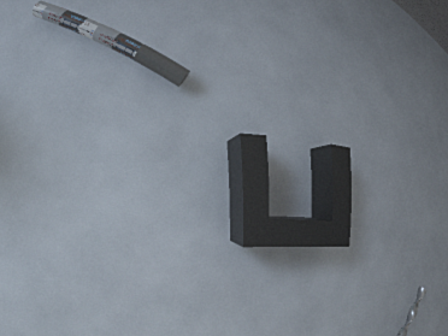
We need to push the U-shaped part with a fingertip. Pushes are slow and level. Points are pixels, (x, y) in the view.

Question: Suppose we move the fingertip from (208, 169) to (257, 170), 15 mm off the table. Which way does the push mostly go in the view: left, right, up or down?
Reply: right

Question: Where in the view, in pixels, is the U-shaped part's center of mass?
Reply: (292, 202)

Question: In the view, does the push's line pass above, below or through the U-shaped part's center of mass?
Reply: Above it

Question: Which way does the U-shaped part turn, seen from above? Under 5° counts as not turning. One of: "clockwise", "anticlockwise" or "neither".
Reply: clockwise
